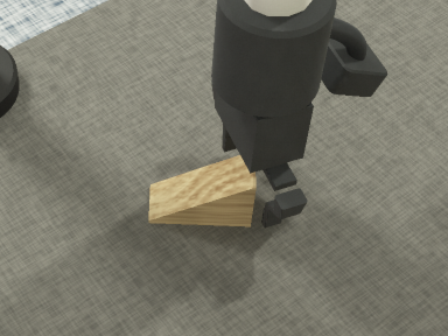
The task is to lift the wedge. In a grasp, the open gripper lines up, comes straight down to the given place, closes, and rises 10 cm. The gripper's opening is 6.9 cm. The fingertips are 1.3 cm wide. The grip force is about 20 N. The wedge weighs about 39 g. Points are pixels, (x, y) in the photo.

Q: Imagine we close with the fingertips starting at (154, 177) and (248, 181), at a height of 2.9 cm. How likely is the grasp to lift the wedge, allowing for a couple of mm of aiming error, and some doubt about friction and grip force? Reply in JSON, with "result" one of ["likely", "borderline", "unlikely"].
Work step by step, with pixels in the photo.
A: Way in: a finger hits the wedge at (252, 173).
Answer: {"result": "unlikely"}
